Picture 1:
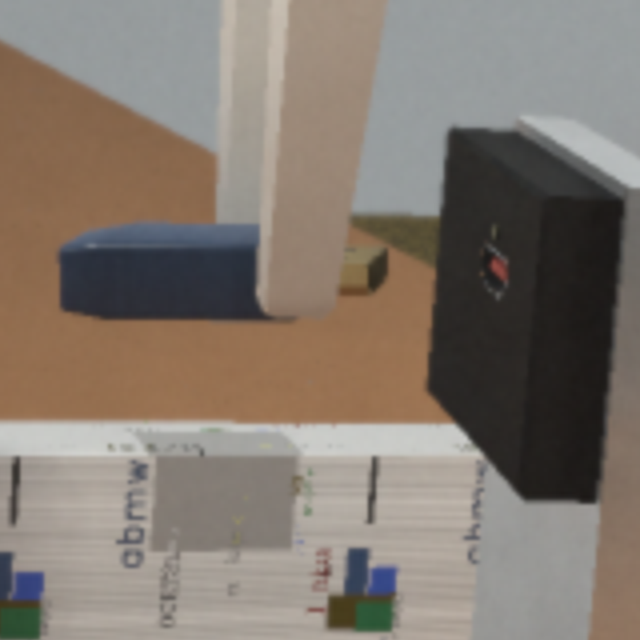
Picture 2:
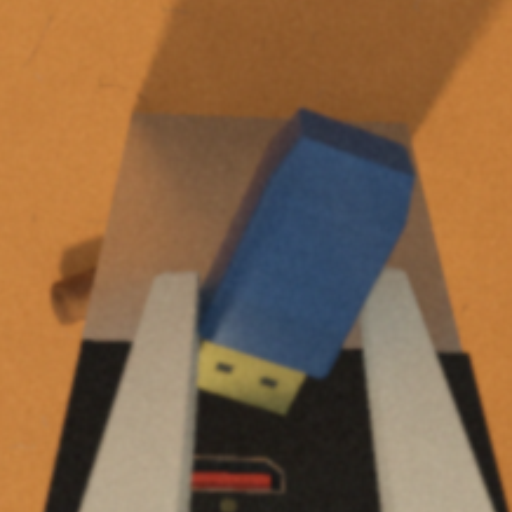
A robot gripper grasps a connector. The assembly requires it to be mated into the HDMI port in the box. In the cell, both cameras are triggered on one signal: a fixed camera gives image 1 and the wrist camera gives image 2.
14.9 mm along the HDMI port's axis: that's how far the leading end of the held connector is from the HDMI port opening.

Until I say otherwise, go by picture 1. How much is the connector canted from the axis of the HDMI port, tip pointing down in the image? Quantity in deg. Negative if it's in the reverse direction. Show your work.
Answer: Tip at (379, 272)
30 mm back along its center line: (146, 270)
If it were straight, that would be at (140, 261)
The difference has a component of 9.4 px down in the image
At about 7.87 px/mm, that's 9.4 / 7.87 = 1.2 mm
Its tail end leans asin(1.2 / 30) = 2° that way, so its tip points up in the image
Answer: -2
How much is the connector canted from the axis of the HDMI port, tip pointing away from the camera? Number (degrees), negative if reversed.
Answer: -21
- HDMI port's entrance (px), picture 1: (494, 270)
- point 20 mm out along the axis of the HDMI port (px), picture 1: (340, 263)
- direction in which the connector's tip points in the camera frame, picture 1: [1.00, 0.01, -0.01]
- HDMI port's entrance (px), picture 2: (229, 474)
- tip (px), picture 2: (234, 388)
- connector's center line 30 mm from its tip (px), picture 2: (325, 203)
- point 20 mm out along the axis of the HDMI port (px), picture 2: (234, 364)
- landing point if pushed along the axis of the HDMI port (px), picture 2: (230, 468)
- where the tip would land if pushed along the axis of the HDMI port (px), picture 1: (493, 277)
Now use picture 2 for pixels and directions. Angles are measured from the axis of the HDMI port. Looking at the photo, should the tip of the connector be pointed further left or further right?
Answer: It should be pointed further right.
